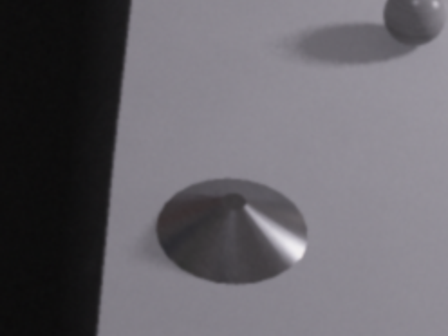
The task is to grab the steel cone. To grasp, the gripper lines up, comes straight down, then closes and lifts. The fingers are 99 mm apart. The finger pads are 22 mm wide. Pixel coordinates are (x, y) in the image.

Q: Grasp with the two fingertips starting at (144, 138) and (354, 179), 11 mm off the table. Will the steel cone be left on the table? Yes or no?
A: Yes
